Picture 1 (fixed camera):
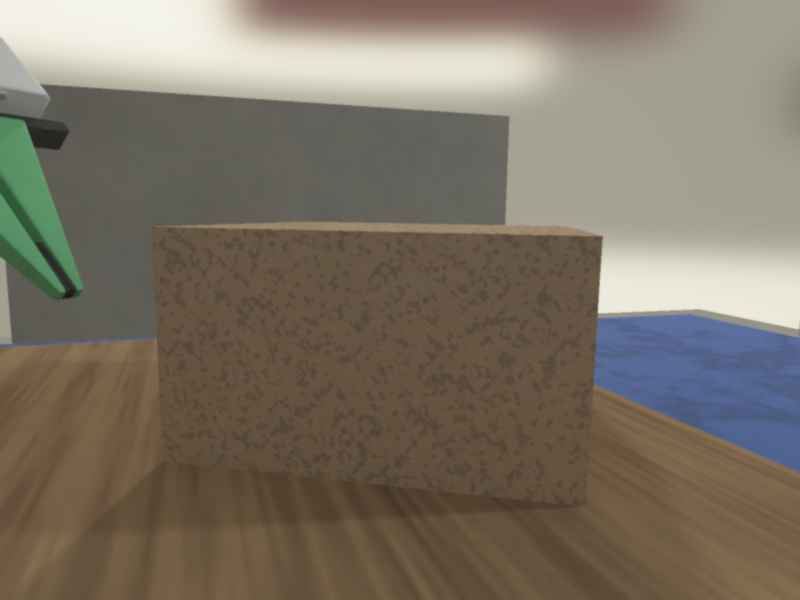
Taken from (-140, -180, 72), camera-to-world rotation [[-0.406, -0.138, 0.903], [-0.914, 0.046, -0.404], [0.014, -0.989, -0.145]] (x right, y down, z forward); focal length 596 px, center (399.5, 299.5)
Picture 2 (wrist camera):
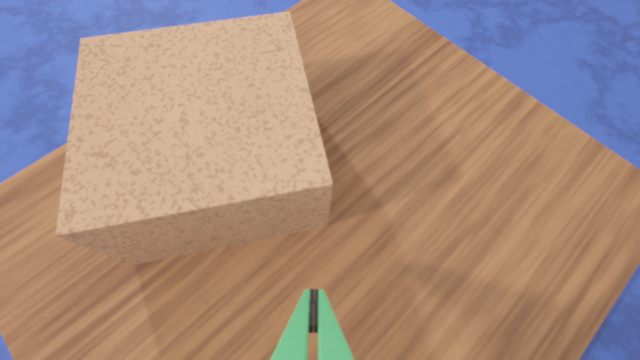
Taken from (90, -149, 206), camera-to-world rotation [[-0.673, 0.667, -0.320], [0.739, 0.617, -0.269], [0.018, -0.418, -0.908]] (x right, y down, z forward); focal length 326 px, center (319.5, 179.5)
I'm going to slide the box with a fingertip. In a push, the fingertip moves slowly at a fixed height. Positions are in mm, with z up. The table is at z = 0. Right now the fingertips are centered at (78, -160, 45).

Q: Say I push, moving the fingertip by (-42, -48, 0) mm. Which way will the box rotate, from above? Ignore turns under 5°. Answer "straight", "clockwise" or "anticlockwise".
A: anticlockwise

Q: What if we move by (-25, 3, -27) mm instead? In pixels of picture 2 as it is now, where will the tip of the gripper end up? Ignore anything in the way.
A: (347, 266)

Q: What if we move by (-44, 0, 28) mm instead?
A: (383, 207)
